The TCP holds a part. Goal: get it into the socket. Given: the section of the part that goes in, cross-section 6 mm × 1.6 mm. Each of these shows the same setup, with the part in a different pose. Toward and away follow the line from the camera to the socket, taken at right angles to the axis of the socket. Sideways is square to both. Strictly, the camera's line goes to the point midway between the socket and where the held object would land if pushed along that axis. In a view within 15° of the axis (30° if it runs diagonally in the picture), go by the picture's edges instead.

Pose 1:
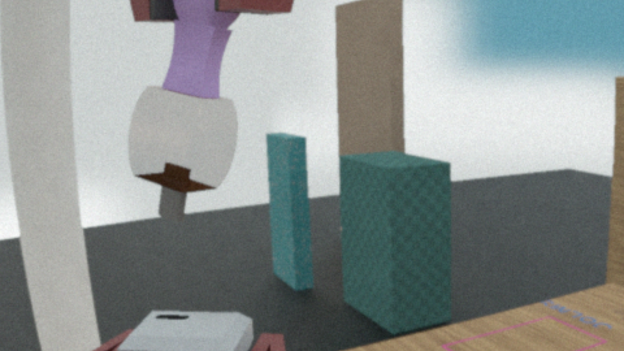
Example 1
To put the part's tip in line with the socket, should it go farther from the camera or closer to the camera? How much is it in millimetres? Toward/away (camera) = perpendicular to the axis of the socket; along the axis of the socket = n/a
4.3 mm closer
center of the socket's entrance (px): (172, 317)
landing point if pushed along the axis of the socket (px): (179, 308)
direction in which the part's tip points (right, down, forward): [-0.22, 0.95, 0.22]

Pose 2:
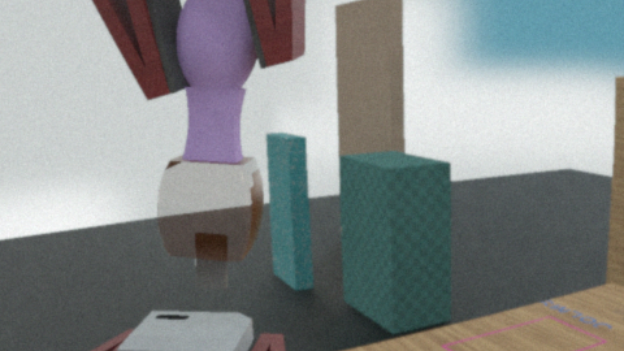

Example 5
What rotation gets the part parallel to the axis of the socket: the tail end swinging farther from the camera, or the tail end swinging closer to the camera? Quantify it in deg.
1.8 degrees farther
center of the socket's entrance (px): (172, 317)
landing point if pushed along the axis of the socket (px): (214, 317)
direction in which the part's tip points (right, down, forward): [-0.09, 0.97, 0.24]

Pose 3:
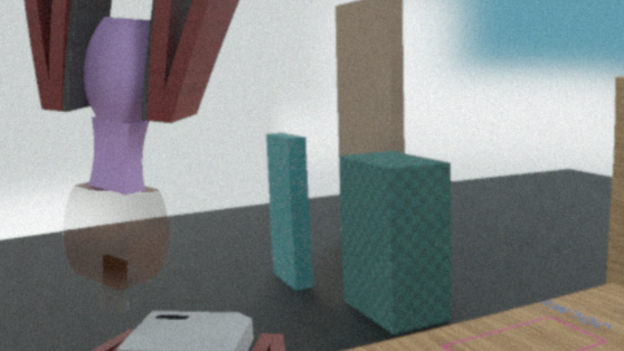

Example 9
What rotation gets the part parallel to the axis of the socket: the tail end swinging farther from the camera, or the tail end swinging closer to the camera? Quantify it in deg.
5.2 degrees farther
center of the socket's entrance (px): (172, 317)
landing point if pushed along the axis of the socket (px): (116, 315)
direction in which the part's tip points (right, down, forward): [-0.15, 0.95, 0.27]

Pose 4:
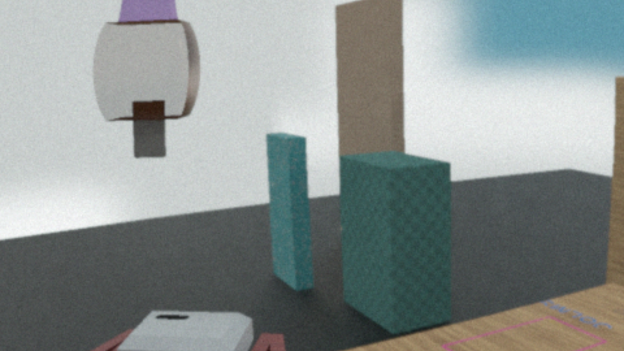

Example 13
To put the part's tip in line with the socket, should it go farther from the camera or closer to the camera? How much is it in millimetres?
0.6 mm farther
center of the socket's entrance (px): (172, 317)
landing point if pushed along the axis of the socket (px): (165, 319)
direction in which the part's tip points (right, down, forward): [-0.03, 0.97, 0.24]

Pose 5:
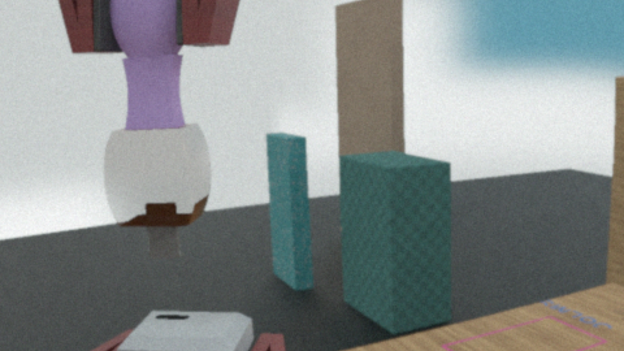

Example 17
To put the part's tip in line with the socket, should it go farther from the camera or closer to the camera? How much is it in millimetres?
0.2 mm farther

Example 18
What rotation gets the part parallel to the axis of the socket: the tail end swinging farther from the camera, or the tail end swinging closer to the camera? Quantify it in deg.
0.0 degrees
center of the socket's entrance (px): (172, 317)
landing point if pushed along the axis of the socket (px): (172, 317)
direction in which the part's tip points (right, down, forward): [0.00, 0.97, 0.24]

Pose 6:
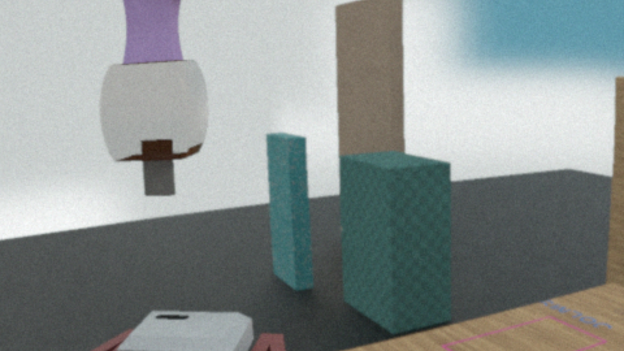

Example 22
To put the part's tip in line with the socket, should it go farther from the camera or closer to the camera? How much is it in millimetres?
0.0 mm

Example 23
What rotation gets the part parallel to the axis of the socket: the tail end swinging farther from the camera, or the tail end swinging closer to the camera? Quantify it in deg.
0.0 degrees
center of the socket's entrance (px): (172, 317)
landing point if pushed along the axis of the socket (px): (172, 317)
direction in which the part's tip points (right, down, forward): [0.00, 0.97, 0.24]

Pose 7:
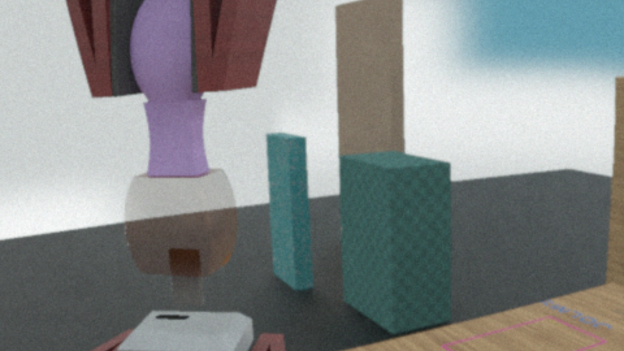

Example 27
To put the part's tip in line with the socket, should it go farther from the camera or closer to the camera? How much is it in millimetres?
4.7 mm farther
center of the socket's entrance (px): (172, 317)
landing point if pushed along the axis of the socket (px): (191, 324)
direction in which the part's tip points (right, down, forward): [0.00, 0.97, 0.24]

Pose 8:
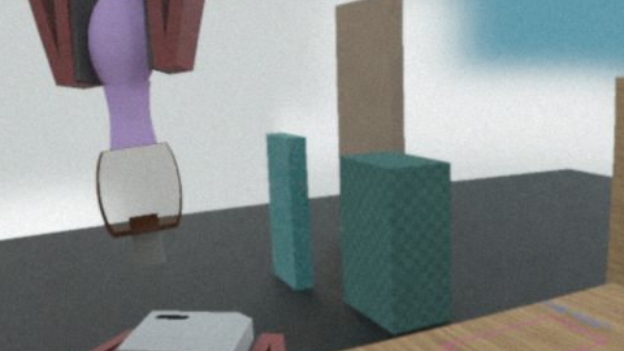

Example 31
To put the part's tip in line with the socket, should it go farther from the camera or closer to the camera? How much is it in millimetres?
11.9 mm closer

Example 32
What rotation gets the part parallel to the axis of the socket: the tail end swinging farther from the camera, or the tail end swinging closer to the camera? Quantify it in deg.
6.4 degrees closer
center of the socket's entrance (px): (172, 317)
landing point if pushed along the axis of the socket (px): (154, 298)
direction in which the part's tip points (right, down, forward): [0.10, 0.98, 0.16]
